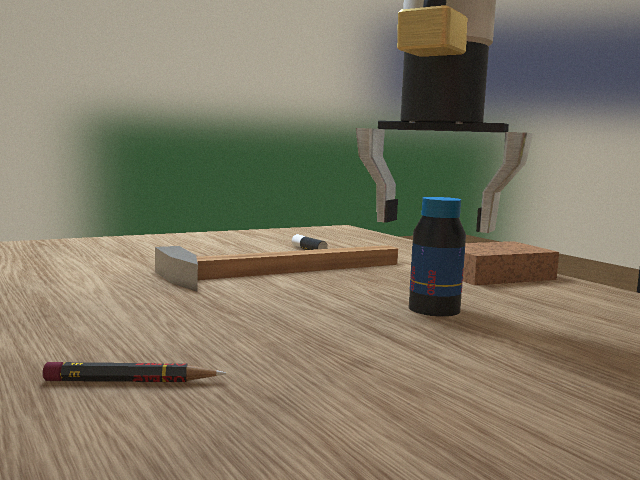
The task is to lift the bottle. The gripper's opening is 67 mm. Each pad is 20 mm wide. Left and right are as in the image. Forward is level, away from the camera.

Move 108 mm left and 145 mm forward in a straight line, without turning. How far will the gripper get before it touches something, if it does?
About 16 mm
